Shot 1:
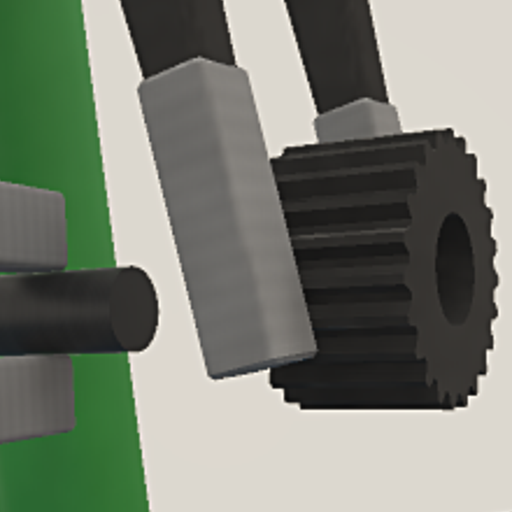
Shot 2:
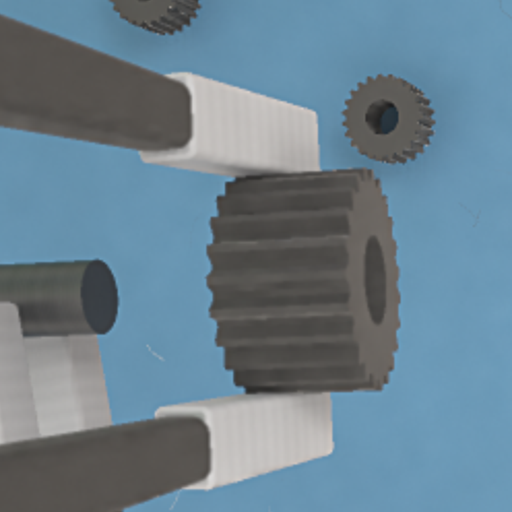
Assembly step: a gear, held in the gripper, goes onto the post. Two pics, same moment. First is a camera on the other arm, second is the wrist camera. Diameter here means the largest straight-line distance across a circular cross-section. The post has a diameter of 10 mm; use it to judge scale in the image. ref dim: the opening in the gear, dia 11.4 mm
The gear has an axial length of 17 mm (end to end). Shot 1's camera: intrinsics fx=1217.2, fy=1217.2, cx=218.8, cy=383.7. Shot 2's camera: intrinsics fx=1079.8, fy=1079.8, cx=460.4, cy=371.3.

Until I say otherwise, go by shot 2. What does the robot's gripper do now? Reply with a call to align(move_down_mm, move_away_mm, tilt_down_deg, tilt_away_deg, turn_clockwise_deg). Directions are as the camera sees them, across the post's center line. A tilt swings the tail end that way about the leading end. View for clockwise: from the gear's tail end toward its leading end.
align(0.5, 2.3, 0, 0, 0)
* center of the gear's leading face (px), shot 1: (305, 278)
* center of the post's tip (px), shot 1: (134, 309)
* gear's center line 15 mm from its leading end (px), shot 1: (440, 270)
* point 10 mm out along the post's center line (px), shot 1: (209, 305)
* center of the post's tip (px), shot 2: (100, 297)
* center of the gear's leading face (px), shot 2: (249, 286)
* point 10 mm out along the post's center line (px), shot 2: (170, 293)
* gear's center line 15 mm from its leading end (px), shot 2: (363, 280)
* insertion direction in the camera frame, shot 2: [-0.98, 0.03, 0.17]
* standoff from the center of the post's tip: 21.8 mm
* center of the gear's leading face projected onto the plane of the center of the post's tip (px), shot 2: (91, 293)
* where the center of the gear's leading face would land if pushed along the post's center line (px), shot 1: (135, 288)
